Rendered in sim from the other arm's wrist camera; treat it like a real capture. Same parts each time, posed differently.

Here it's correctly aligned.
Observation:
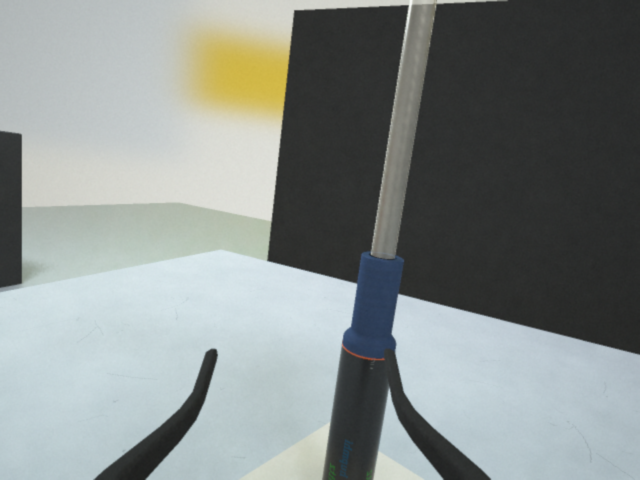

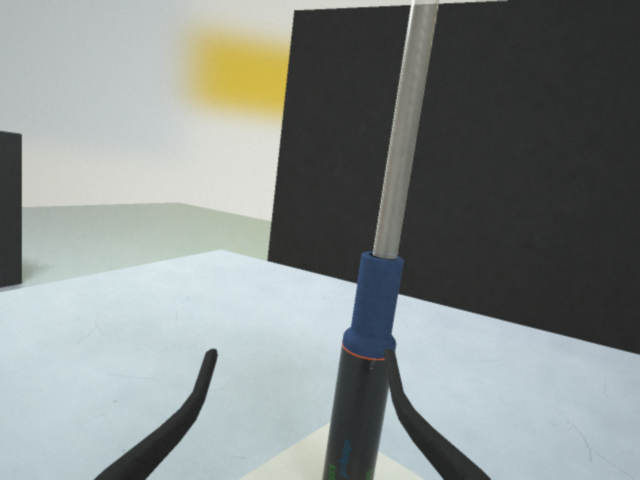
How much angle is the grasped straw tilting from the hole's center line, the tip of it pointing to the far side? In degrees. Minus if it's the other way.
0

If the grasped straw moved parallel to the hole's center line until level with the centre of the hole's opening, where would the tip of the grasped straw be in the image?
(384, 256)

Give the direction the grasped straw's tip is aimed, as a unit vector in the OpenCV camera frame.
[-0.13, 0.98, 0.18]

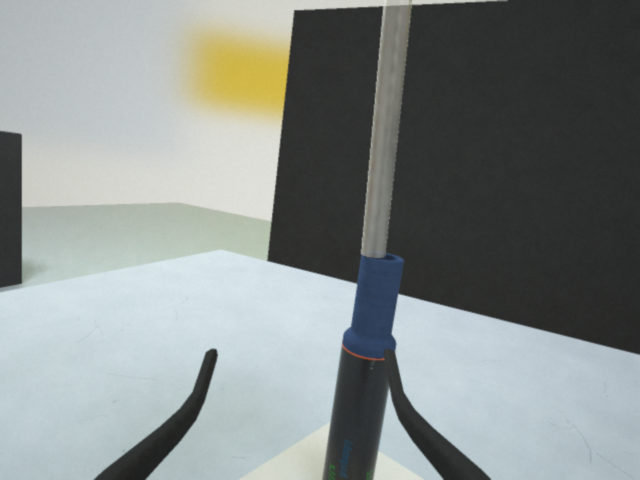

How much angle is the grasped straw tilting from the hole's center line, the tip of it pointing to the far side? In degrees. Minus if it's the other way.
4

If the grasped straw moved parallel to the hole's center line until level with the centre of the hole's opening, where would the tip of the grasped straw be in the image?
(373, 255)

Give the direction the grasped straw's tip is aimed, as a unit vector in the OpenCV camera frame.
[-0.06, 0.97, 0.24]

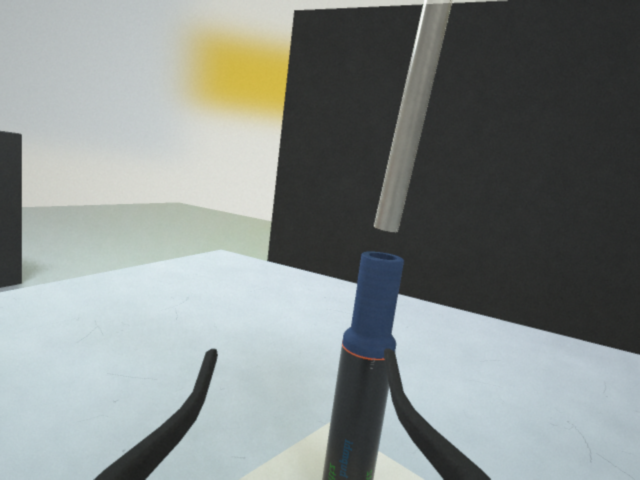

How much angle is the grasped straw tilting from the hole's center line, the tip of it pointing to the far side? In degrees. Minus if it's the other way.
1

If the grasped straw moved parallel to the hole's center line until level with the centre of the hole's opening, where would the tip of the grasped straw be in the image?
(381, 256)

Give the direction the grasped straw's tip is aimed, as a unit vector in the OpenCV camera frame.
[-0.19, 0.96, 0.21]

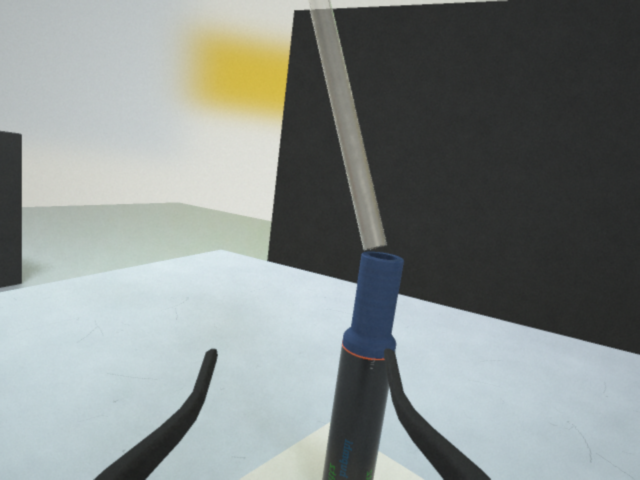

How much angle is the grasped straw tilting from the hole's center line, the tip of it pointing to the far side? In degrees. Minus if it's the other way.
-14

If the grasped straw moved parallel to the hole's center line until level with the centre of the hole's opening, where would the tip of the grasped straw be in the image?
(374, 254)

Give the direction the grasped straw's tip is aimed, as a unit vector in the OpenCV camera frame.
[0.21, 0.97, -0.11]

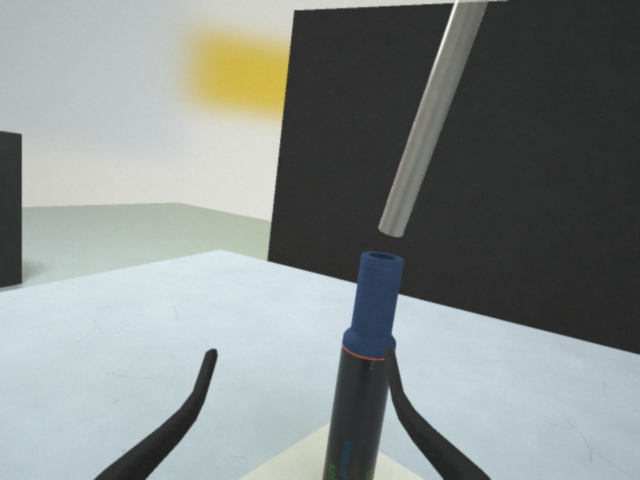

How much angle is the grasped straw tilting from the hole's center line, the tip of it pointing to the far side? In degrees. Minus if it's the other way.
12

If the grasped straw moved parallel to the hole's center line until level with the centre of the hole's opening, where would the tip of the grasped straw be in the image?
(386, 259)

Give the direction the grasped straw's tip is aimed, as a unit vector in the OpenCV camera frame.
[-0.25, 0.89, 0.39]

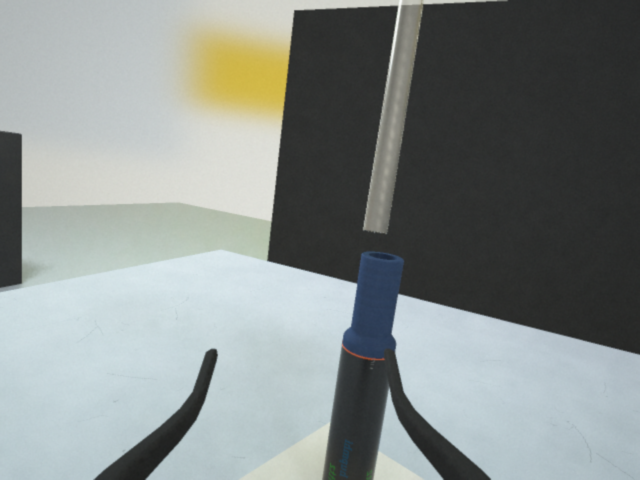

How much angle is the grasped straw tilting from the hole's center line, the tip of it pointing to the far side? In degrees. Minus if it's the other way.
-11

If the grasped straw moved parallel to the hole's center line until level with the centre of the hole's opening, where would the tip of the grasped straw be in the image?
(371, 254)

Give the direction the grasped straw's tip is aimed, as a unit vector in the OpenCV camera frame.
[-0.16, 0.99, -0.01]

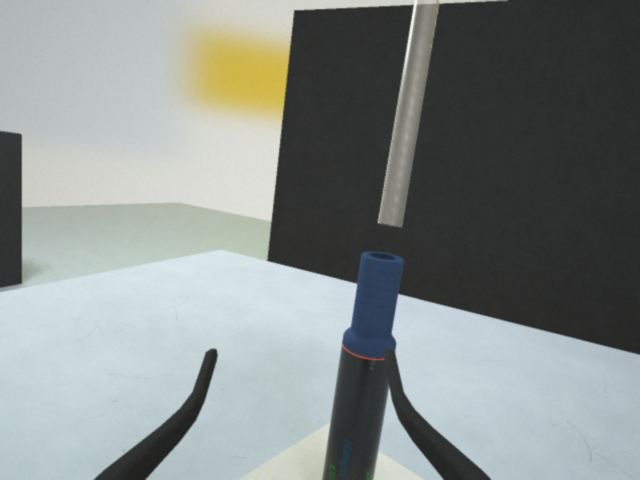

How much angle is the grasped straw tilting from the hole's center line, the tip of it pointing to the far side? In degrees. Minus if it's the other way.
-9

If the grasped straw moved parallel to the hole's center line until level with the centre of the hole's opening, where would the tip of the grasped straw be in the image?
(384, 255)

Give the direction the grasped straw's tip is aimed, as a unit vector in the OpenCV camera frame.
[-0.16, 0.99, 0.02]
